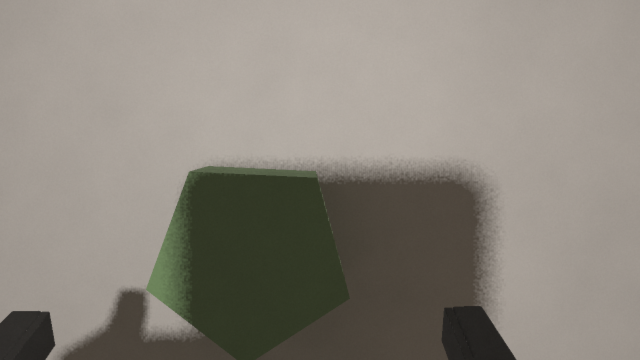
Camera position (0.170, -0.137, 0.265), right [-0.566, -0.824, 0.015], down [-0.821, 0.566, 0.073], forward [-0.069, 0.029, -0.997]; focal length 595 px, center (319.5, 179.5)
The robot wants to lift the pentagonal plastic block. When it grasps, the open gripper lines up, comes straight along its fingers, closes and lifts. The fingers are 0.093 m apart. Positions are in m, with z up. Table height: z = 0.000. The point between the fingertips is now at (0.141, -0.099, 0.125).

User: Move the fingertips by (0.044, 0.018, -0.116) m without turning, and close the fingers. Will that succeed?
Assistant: No

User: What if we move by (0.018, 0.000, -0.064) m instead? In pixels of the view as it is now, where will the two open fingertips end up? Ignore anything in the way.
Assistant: (103, 226) and (372, 223)

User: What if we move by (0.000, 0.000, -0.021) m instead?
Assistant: (86, 303) and (425, 300)

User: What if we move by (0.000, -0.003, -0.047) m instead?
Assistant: (125, 276) and (417, 273)

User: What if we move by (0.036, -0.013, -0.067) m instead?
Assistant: (103, 160) and (372, 158)

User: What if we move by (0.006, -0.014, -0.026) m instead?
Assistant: (120, 253) and (450, 250)

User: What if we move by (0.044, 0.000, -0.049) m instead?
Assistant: (37, 164) and (331, 162)

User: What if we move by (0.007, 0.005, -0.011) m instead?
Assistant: (40, 303) and (403, 300)
